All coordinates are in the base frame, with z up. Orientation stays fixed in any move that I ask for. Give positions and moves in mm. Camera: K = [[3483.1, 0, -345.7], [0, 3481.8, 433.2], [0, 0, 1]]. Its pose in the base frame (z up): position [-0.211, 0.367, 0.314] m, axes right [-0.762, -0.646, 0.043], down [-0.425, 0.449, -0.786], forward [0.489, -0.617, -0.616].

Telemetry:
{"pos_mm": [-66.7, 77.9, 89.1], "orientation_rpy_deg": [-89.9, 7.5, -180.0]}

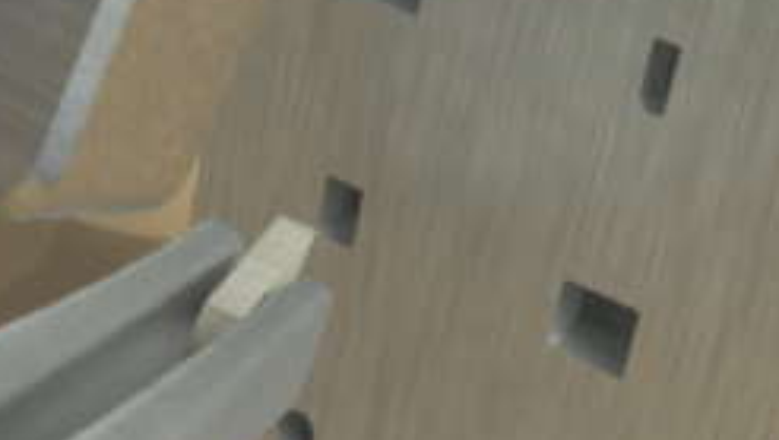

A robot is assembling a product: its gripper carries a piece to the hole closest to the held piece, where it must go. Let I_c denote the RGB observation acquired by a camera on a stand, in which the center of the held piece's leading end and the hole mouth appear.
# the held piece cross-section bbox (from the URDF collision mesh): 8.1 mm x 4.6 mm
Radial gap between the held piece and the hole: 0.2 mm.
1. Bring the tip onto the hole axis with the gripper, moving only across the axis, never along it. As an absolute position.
[-66.5, 77.9, 88.3]
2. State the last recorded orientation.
[-89.9, 7.5, -180.0]
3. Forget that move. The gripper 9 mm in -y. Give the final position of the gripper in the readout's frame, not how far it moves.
[-66.7, 68.9, 89.1]
